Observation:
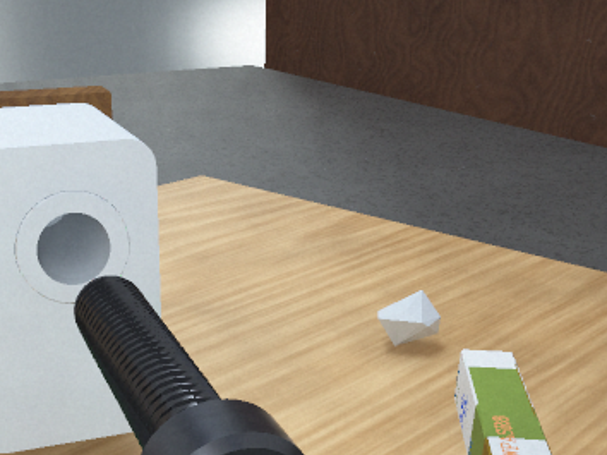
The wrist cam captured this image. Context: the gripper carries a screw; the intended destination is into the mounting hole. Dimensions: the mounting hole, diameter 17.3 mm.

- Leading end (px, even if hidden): (107, 308)
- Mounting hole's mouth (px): (74, 249)
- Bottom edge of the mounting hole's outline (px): (76, 284)
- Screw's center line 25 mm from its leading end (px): (136, 353)
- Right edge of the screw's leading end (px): (139, 304)
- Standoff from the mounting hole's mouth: 17.7 mm
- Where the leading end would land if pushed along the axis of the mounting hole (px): (90, 282)
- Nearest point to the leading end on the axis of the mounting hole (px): (90, 273)
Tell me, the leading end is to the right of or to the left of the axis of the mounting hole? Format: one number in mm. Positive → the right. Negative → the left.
3.5
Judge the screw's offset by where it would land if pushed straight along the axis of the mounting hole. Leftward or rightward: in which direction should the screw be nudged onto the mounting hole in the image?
Leftward
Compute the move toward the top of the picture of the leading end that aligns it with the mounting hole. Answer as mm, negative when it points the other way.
8.3
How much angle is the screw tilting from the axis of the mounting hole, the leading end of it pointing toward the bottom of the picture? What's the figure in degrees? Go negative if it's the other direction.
0
